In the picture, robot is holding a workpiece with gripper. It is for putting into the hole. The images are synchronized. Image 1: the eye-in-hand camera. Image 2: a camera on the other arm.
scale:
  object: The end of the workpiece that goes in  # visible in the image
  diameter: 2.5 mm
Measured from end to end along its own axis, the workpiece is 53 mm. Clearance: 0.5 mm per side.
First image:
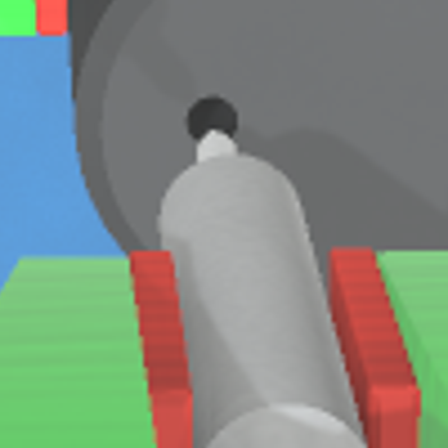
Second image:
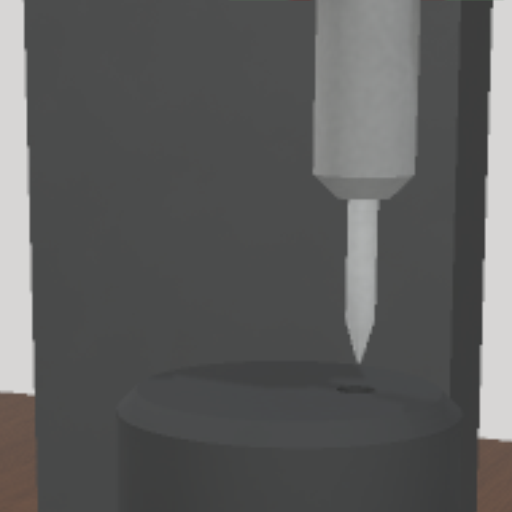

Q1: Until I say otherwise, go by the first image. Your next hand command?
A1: It's lined up and straight, so guide it straight in.
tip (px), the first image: [212, 132]
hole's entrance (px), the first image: [212, 121]
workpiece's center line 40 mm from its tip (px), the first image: [264, 387]
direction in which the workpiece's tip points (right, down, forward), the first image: [-0.02, -0.25, 0.97]
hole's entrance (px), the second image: [356, 389]
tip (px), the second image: [358, 361]
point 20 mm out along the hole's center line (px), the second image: [362, 158]
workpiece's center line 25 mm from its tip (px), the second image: [366, 67]
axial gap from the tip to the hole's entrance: 2.5 mm
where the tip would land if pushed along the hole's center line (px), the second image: [358, 389]
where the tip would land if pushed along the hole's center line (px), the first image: [210, 120]
